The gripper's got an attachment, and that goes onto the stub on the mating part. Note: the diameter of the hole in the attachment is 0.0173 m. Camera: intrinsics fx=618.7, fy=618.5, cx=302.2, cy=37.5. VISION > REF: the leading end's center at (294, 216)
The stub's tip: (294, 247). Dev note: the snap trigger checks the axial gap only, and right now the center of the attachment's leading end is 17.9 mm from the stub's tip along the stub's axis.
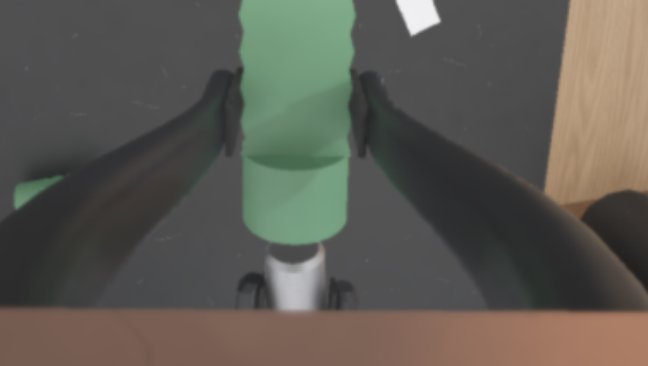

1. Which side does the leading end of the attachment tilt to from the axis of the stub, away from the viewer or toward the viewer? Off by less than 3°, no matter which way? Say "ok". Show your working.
If it were straight, the attachment would be seen about 56° from end-on
It's seen about 60° from end-on
Its tail end leans 60 - 56 = 4° away from the viewer, so its leading end points toward the viewer
=> toward
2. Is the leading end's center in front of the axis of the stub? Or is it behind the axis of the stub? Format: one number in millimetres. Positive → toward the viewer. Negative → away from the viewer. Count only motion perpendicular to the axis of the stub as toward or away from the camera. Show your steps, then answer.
Leading end at (294, 216), stub at (294, 247)
Gap along the axis ≈ 17.9 mm
Pushed straight on, it lands at (297, 279)
Its miss has a component of 32.1 px toward the viewer
Scale that way ≈ 2.6 px/mm
Offset = 32.1 / 2.6 = 12.3 mm
=> 12.3
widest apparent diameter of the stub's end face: 50 px
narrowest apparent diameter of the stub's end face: 31 px
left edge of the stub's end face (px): (269, 248)
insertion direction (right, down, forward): [0.03, 0.95, 0.31]
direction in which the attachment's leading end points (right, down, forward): [-0.01, 0.97, 0.25]
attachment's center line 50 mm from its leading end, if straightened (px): (287, 8)
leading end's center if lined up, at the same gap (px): (291, 187)
